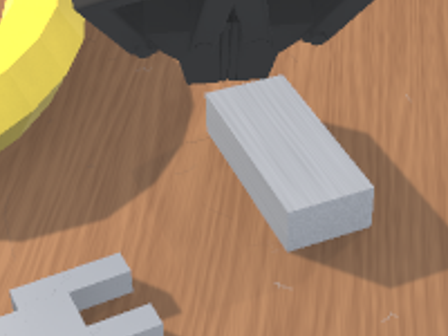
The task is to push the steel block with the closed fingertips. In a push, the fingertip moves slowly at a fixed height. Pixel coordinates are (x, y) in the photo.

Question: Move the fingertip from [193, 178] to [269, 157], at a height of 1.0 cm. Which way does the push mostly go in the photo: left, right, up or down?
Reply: right

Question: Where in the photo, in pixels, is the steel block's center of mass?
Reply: [284, 157]

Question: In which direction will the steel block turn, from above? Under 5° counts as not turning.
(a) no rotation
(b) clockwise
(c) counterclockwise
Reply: a
